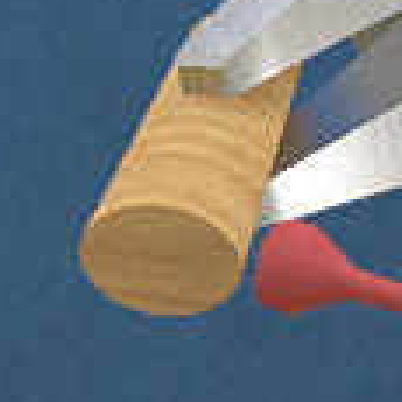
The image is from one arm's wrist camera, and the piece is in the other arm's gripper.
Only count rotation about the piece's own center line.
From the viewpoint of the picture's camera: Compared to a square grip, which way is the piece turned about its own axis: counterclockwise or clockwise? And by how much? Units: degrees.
Clockwise, 12°

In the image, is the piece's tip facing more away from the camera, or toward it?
Toward

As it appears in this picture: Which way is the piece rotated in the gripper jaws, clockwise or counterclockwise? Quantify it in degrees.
Clockwise, 12°

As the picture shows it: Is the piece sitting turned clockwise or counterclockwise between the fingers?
Clockwise
